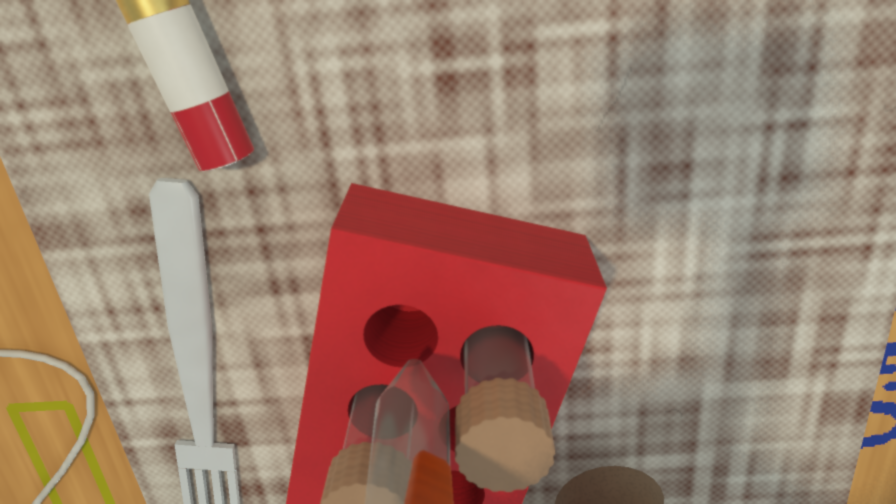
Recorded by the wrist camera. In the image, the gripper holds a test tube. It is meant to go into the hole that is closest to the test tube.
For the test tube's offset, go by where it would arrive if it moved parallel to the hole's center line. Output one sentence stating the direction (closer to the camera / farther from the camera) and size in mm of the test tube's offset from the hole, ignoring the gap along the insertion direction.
The test tube is 3.0 mm farther from the camera.

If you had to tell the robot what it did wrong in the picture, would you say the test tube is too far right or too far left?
I'd say it's too far right.

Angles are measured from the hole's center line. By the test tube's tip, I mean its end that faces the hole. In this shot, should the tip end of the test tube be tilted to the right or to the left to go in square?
It should be tilted to the right.

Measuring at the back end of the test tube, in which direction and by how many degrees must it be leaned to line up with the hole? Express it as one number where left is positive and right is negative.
+3°

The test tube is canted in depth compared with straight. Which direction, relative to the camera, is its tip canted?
Toward the camera
